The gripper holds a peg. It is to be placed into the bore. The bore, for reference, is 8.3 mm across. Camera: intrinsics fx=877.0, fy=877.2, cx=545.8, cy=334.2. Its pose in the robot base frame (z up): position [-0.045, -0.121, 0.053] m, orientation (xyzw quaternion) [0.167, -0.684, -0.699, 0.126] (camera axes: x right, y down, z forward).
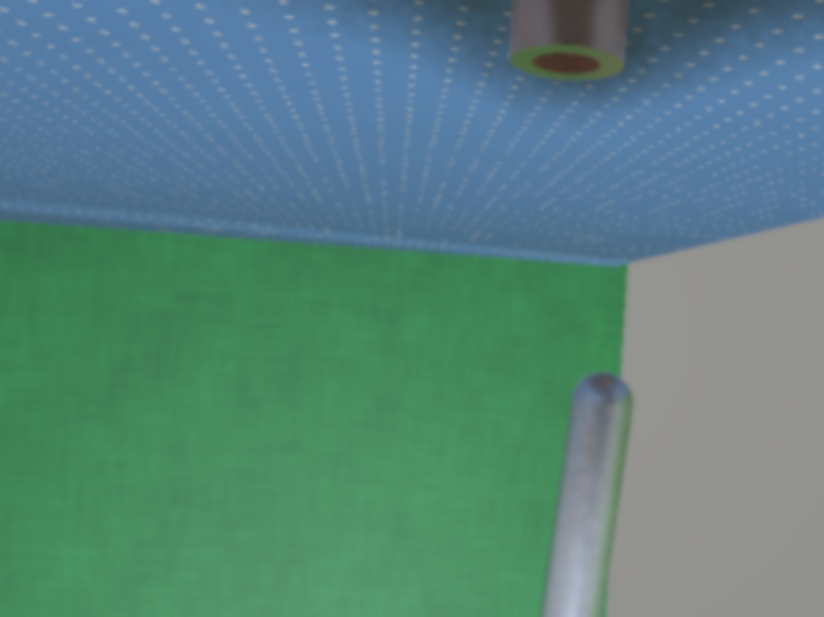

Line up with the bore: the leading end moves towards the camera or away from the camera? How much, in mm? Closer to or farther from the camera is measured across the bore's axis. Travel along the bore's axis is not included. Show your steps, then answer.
Leading end at (606, 372), bore at (566, 63)
Gap along the axis ≈ 36.4 mm
Pushed straight in, it lands at (626, 55)
Its miss has a component of 11.4 px towards the camera
Scale that way ≈ 2.64 px/mm
Offset = 11.4 / 2.64 = 4.3 mm
Answer: away, 4.3 mm

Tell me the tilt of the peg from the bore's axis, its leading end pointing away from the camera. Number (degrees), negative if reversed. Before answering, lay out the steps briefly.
Leading end at (606, 372)
20 mm back along its center line: (581, 543)
If it were straight, that would be at (595, 546)
The difference has a component of 1.0 px away from the camera
At about 2.14 px/mm, that's 1.0 / 2.14 = 0.5 mm
Its back end leans asin(0.5 / 20) = 1° that way, so its leading end points towards the camera
Answer: -1

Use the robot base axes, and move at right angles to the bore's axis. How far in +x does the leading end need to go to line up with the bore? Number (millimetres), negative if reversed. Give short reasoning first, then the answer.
Move right ≈ -6.9 mm, along [-0.90, -0.44, 0.00]
Move away from the camera ≈ 4.3 mm, along [-0.44, 0.90, 0.00]
x: -6.9 × -0.9 + 4.3 × -0.44 = 4.3 mm
Answer: 4.3

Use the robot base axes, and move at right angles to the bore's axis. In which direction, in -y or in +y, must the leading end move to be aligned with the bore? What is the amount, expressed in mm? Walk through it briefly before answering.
Move right ≈ -6.9 mm, along [-0.90, -0.44, 0.00]
Move away from the camera ≈ 4.3 mm, along [-0.44, 0.90, 0.00]
y: -6.9 × -0.44 + 4.3 × 0.9 = 6.9 mm
Answer: +y, 6.9 mm

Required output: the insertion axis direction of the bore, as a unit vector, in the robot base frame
[0.00, 0.00, -1.00]

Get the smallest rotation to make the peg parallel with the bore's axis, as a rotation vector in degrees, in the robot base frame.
[3, -4, 0]

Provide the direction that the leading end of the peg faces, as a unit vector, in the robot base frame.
[-0.07, -0.06, -1.00]
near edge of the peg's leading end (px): (607, 373)
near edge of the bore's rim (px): (565, 52)
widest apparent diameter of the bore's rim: 69 px
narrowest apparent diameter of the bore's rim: 21 px
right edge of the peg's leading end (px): (621, 374)
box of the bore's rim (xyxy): [531, 52, 600, 73]
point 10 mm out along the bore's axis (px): (561, 147)
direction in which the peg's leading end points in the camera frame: [0.14, -0.99, -0.03]
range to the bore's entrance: 11.0 cm
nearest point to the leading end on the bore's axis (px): (547, 367)
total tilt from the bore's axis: 5°
